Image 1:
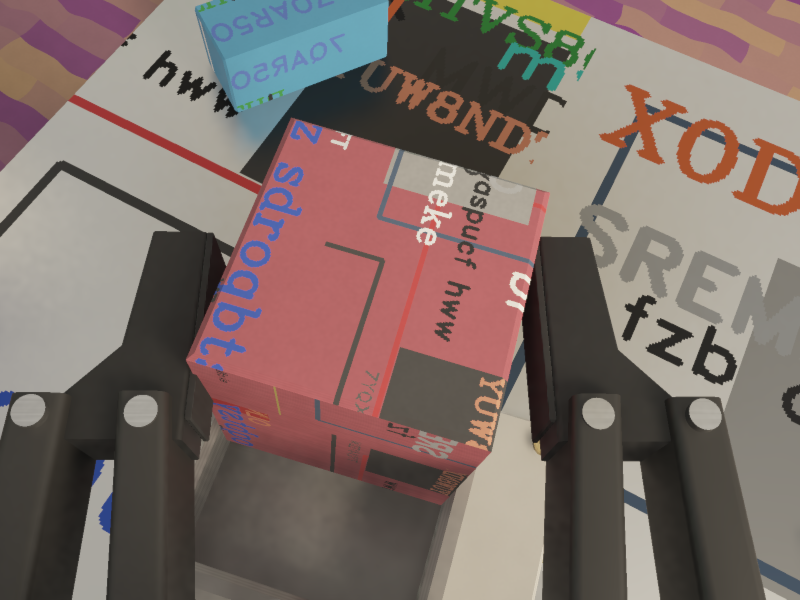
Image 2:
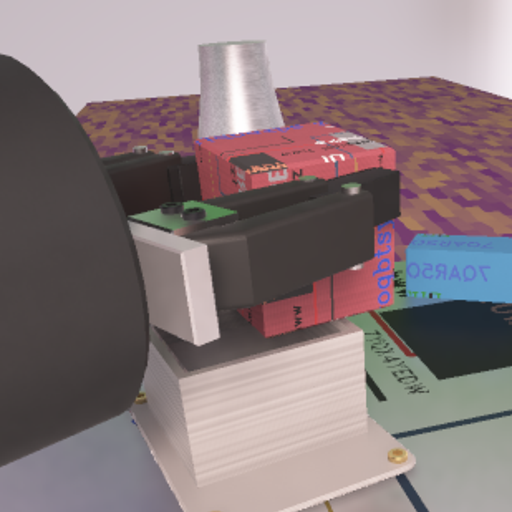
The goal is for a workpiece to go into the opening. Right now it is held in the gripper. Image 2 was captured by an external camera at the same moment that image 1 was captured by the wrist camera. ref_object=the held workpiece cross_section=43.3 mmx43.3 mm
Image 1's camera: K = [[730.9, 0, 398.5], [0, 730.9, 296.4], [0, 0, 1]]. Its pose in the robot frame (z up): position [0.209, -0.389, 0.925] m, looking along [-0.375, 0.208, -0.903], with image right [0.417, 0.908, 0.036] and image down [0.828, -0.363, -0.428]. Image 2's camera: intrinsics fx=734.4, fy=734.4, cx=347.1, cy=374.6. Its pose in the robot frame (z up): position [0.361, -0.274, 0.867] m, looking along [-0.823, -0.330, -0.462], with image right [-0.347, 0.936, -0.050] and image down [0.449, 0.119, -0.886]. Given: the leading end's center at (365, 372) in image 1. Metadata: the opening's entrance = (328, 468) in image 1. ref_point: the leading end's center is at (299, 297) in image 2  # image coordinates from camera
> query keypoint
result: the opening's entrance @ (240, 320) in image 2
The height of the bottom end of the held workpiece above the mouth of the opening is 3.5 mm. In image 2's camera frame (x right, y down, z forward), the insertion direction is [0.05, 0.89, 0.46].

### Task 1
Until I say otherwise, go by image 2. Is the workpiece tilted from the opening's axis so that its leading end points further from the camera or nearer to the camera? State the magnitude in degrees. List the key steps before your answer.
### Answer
Leading end at (299, 297)
30 mm back along its center line: (294, 205)
If it were straight, that would be at (292, 204)
The difference has a component of 1.4 px nearer to the camera
At about 0.85 px/mm, that's 1.4 / 0.85 = 1.6 mm
Its top leans asin(1.6 / 30) = 3° that way, so its leading end points further from the camera
Final answer: Further, 3 deg
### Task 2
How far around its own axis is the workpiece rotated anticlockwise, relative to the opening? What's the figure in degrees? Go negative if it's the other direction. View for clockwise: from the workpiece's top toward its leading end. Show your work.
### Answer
Across its leading end, its midline runs from (239, 312) to (355, 283)
Matched to the opening, that would run from (239, 311) to (356, 284)
So it's rolled about 1° anticlockwise
Final answer: +1
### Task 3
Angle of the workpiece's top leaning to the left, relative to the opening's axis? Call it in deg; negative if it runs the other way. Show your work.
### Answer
Leading end at (299, 297)
30 mm back along its center line: (294, 205)
If it were straight, that would be at (292, 204)
The difference has a component of 2.3 px to the right
At about 3.33 px/mm, that's 2.3 / 3.33 = 0.7 mm
Its top leans asin(0.7 / 30) = 1° that way, so its leading end points to the left
Final answer: -1
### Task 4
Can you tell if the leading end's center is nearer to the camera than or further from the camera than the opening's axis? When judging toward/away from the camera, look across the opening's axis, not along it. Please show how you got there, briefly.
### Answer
Image 2: leading end at (299, 297), opening at (240, 320)
Image 1: leading end at (365, 372), opening at (328, 468)
Let g be the gap along the axis, d the offset away from image 2's camera, and s the offset to the right in image 2
s ≈ 19.4 mm
In image 2 it looks 5.2 mm out along the axis: 0.92 g + 0.38 d - 0.02 s = 5.2
In image 1 it looks 16.9 mm out along the axis: 0.22 g + 0.78 d + 0.59 s = 16.9
Solving: g = 3.6 mm, d = 6.0 mm
Final answer: Further
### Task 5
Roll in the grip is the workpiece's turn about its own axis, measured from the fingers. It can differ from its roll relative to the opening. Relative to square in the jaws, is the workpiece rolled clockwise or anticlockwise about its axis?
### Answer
Clockwise
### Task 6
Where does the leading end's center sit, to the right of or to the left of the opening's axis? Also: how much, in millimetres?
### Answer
Right, 19.4 mm
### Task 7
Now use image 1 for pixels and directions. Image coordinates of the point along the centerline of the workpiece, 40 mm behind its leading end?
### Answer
(378, 290)
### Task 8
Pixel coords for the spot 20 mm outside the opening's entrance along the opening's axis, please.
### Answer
(322, 443)
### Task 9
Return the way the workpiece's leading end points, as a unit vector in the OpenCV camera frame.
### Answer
[-0.09, 0.41, 0.91]
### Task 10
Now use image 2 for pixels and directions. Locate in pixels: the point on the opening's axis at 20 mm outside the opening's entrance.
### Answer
(232, 259)
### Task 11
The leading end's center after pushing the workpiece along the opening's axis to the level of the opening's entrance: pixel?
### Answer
(300, 307)
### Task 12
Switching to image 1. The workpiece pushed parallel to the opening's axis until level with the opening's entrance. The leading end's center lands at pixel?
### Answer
(365, 377)
